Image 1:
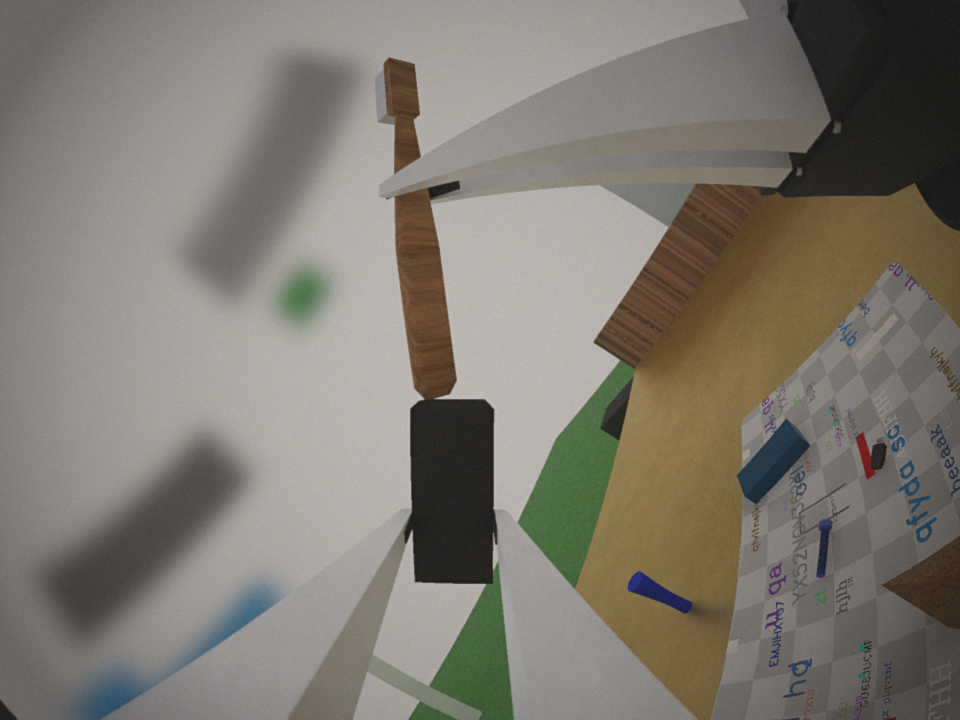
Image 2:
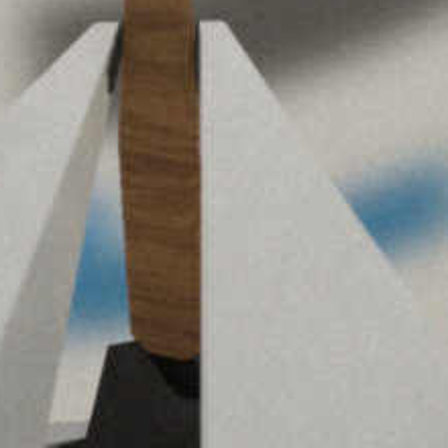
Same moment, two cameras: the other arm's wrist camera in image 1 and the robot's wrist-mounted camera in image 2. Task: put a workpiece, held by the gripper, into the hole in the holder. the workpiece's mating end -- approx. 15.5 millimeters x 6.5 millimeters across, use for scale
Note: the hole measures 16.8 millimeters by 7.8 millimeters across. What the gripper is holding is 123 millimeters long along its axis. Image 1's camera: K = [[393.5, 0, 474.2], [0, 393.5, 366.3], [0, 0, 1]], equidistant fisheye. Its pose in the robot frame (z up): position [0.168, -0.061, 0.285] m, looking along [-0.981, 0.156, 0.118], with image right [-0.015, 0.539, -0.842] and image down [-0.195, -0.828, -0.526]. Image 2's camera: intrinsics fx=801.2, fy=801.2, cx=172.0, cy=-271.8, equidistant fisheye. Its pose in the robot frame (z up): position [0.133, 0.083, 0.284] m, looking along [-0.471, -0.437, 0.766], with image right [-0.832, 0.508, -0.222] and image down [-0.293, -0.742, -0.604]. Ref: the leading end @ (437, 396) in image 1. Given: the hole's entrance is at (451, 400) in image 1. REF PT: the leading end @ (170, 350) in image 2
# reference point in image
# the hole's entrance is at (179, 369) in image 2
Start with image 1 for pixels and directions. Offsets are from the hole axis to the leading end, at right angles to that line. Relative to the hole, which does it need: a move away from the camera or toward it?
toward
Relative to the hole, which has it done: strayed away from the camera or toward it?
away
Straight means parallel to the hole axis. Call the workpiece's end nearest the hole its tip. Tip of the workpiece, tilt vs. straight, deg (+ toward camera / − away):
-9°
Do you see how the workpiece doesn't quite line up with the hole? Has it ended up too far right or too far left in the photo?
It's ended up too far left.
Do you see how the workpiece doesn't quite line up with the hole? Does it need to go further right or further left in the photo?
It needs to go further right.
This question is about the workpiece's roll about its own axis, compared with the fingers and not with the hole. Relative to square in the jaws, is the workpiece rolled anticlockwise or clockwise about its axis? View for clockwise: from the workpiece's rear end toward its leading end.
clockwise
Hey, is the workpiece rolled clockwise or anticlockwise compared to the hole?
anticlockwise
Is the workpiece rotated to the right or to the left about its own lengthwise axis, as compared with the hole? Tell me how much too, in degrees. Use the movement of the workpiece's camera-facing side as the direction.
39° right
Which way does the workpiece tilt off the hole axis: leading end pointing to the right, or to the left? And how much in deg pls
8° right
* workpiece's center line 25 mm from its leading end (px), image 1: (426, 319)
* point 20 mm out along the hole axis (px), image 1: (451, 338)
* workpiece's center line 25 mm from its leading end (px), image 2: (166, 254)
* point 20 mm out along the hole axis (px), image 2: (200, 299)
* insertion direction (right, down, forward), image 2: [-0.19, 0.98, 0.03]
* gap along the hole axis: 1 mm
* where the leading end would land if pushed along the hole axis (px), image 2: (169, 353)
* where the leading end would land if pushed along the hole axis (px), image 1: (437, 400)
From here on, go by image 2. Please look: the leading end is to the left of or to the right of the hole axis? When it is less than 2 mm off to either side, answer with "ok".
left
